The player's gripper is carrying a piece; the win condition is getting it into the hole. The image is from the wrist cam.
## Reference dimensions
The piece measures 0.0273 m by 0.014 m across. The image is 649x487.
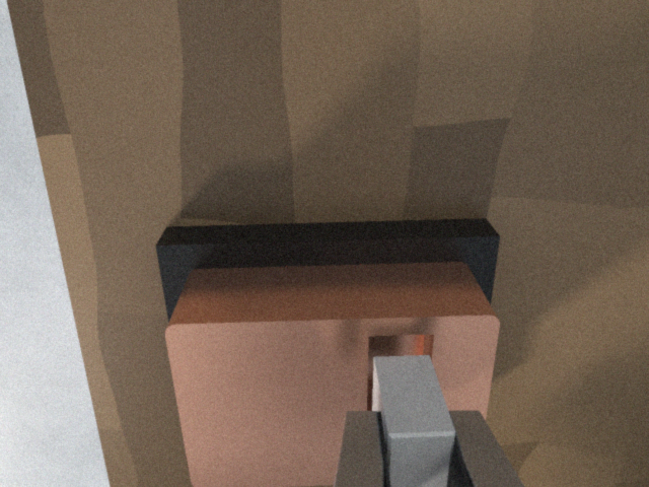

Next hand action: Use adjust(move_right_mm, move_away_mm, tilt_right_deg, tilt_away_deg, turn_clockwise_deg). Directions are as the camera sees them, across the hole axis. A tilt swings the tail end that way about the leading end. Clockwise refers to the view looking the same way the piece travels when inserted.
adjust(0.9, 0.5, 0, 0, 0)
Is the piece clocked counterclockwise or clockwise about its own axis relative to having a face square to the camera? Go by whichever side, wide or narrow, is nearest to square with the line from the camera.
clockwise
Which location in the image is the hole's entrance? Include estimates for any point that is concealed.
(398, 381)
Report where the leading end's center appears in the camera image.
(398, 396)
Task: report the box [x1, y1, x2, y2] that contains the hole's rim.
[366, 334, 433, 424]
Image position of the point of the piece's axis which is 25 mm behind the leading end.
(416, 474)
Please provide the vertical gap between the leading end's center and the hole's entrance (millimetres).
6.4 mm
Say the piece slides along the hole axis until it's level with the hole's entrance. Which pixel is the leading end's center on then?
(395, 380)
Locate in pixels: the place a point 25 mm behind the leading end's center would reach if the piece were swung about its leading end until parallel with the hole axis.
(416, 474)
